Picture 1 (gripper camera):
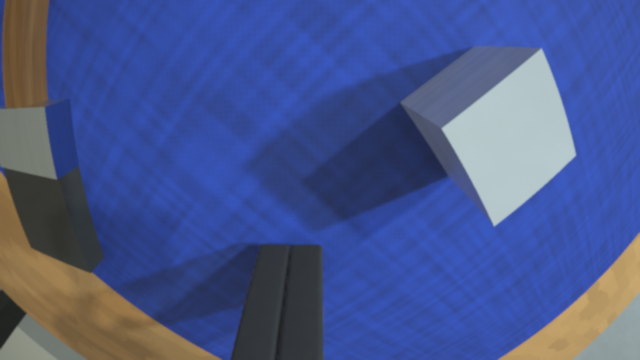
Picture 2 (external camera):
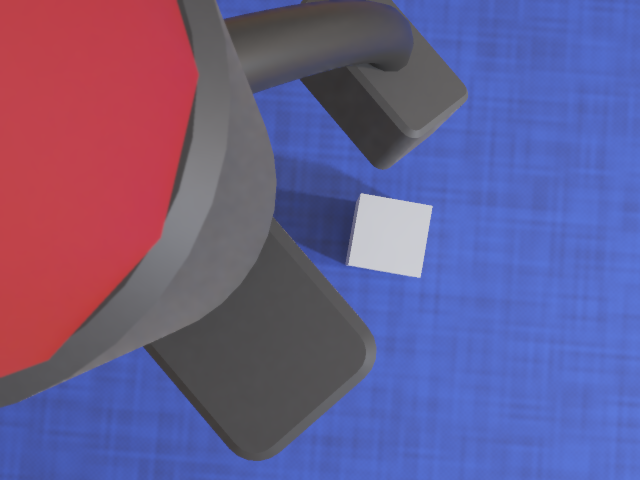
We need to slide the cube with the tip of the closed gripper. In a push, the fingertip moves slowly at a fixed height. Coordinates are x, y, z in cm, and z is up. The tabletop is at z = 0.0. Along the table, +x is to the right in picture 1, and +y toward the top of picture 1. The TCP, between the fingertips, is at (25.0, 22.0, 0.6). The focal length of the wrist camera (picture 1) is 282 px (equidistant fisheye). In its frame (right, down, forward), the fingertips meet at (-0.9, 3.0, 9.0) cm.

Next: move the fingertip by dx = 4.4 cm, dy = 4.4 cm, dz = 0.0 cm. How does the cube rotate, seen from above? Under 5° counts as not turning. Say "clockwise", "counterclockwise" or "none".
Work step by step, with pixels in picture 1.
The push goes from (293, 269) to (446, 144).
In picture 1, it goes mostly right.
The center of mass is at (488, 125). Projected to the push's height, it's at (472, 117).
The push's line passes through the center of mass.
Pushing right, through the center of mass, slides it with almost no turn.
Answer: none

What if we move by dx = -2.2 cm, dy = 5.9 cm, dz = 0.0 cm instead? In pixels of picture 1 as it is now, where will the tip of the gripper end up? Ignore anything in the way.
(200, 88)
